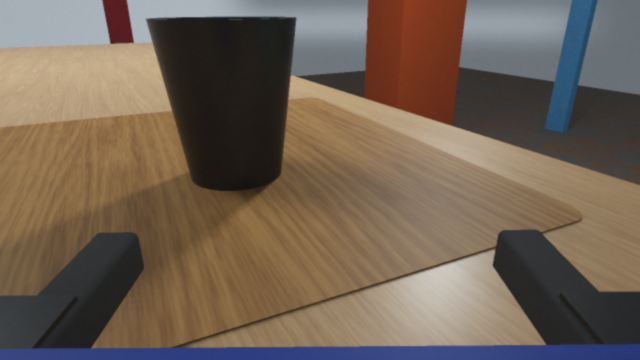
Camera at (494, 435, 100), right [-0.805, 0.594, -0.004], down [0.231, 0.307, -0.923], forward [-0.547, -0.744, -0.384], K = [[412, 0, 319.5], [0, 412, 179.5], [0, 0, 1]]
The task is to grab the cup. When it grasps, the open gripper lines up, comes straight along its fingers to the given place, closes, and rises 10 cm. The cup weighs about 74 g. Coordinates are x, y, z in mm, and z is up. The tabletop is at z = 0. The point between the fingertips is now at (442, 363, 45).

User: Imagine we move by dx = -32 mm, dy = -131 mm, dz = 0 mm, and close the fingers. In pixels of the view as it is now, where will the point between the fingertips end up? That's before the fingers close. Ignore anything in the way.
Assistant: (221, 121)

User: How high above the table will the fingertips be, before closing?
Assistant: 45 mm

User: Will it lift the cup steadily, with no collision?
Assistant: No.
